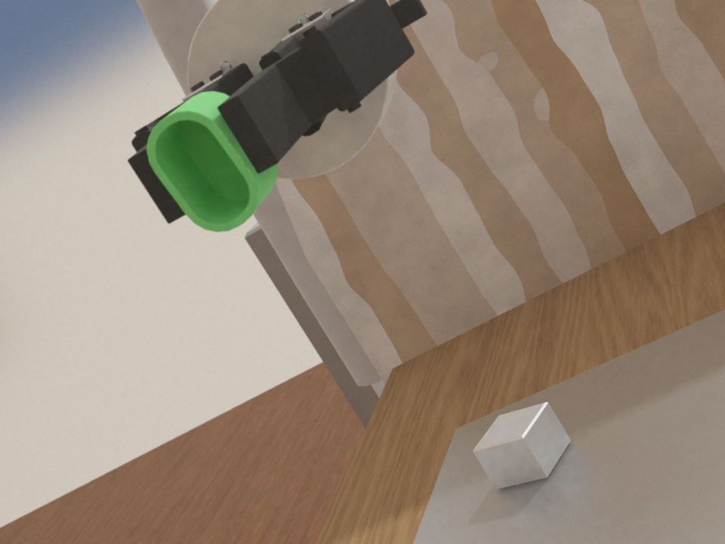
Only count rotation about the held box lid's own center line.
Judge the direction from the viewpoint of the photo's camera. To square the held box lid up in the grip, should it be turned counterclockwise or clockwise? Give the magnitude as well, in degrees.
4.2 degrees clockwise
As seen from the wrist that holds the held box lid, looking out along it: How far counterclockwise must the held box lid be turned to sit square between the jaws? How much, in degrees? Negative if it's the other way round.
4.2
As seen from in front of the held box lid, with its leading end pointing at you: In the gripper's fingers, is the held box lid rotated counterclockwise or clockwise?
Counterclockwise
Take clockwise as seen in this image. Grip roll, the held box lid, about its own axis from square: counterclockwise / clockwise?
Counterclockwise
